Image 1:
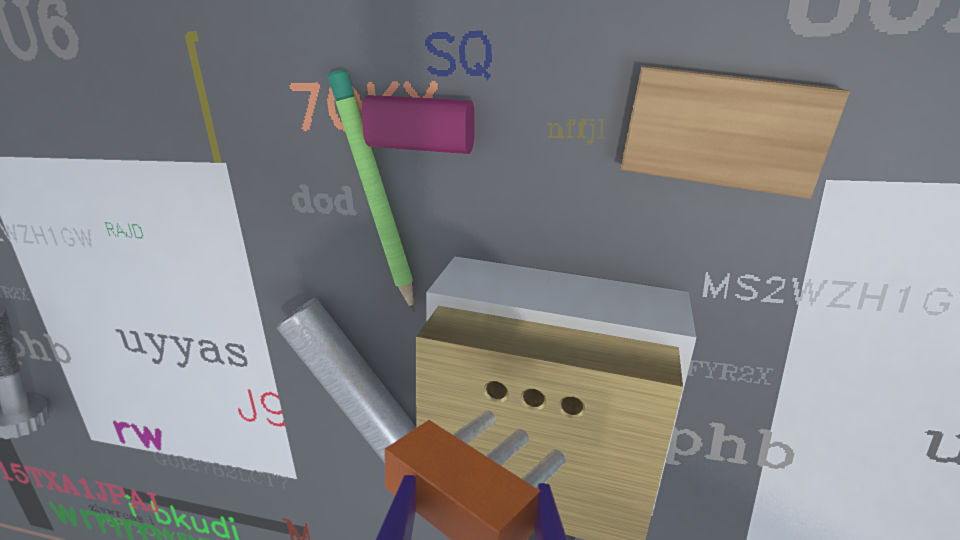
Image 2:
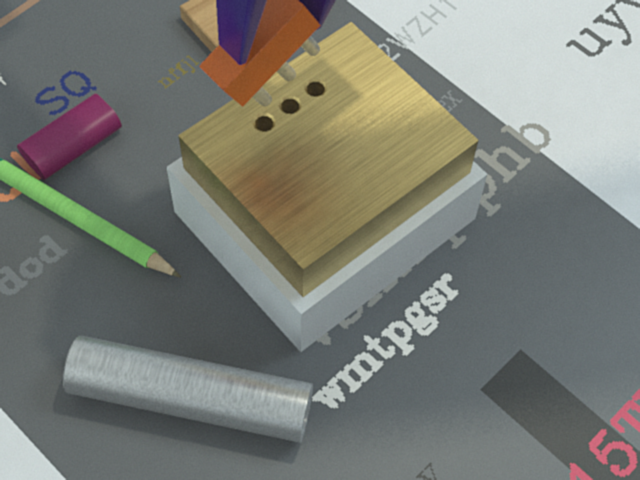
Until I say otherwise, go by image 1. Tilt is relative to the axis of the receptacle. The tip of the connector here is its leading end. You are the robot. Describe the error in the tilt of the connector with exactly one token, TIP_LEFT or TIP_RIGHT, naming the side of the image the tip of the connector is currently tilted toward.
TIP_RIGHT
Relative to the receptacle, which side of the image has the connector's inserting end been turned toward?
Right
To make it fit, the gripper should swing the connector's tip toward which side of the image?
Left
